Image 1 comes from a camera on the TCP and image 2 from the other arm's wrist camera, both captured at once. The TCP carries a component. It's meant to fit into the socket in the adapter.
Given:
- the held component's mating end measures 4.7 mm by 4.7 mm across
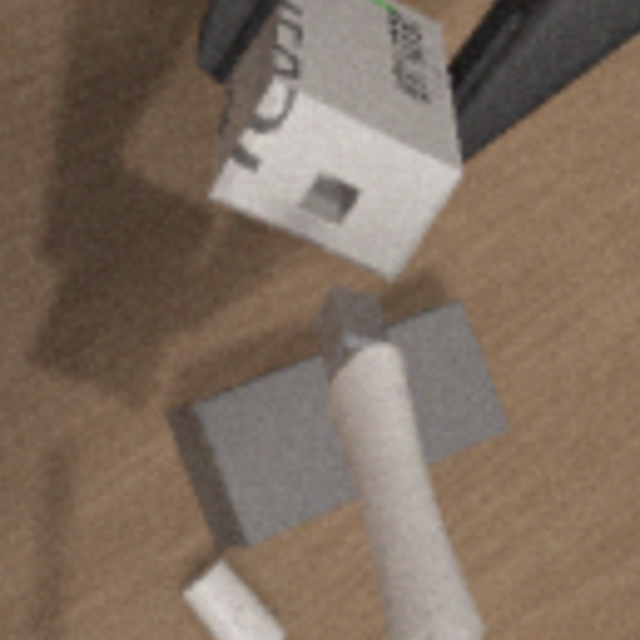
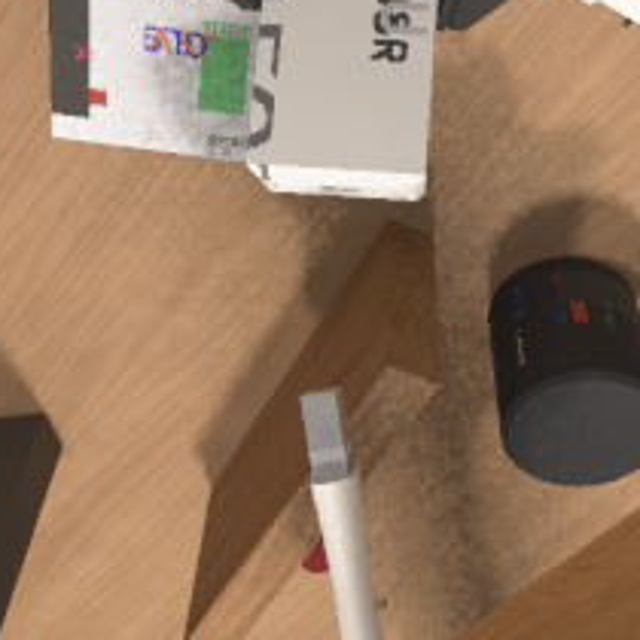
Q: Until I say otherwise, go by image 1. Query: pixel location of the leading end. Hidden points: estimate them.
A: [344, 305]
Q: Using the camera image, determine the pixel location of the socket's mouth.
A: [330, 200]
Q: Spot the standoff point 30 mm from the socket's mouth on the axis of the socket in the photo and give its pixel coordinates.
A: [328, 342]
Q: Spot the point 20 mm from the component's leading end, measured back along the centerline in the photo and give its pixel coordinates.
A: [384, 456]
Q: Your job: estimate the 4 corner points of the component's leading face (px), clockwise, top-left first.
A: [331, 283], [375, 292], [356, 327], [312, 319]
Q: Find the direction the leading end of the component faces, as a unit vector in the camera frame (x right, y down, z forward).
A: [-0.25, -0.65, 0.72]
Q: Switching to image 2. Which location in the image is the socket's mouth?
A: [339, 190]
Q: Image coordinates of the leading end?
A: [320, 391]
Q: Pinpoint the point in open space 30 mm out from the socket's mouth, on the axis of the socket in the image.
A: [321, 406]
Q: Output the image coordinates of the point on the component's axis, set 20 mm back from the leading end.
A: [346, 543]
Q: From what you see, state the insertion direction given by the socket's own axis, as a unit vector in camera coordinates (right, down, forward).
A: [0.07, -0.98, 0.19]
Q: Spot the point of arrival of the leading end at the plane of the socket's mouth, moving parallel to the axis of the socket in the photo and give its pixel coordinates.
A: [337, 186]
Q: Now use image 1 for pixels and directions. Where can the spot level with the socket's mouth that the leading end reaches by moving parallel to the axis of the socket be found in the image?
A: [343, 177]
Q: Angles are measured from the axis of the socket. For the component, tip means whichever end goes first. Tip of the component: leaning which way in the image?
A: Left
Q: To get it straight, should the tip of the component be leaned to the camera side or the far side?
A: Lean it 11° to the far side.
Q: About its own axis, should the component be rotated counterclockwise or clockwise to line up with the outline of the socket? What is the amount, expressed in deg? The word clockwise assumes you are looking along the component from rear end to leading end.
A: Can't tell exactly from this view: probably between 31° clockwise and 1° counterclockwise. A closer look or another angle would help.
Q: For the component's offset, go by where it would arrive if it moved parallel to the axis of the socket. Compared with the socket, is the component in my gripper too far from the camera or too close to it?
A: It's too close to the camera.
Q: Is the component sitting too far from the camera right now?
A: No
